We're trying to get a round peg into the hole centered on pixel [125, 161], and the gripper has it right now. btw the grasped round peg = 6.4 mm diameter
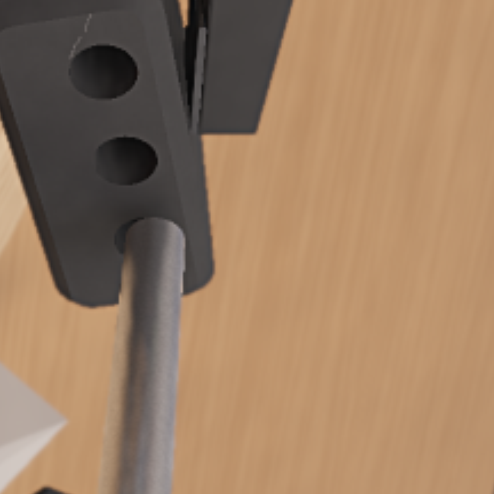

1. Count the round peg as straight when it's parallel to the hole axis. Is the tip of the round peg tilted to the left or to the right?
The tip is tilted to the right.
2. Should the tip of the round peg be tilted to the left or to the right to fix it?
The tip should be tilted to the left.
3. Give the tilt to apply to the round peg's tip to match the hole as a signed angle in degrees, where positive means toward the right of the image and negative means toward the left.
-4.9°
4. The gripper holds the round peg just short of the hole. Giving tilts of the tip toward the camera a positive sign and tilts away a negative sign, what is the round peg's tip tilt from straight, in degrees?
-2.8°
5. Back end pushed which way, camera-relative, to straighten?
Away from the camera.
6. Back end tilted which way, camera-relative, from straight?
Toward the camera.
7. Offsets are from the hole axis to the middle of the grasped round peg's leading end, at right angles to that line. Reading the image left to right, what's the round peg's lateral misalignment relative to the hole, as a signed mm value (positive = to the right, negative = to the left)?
+3 mm
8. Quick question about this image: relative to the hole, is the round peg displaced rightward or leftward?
It's displaced rightward.
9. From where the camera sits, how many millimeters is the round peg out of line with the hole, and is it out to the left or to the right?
3 mm, to the right
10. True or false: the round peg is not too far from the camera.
False
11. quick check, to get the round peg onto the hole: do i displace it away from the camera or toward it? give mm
toward the camera, 9 mm
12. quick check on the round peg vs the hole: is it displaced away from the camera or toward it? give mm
away from the camera, 9 mm
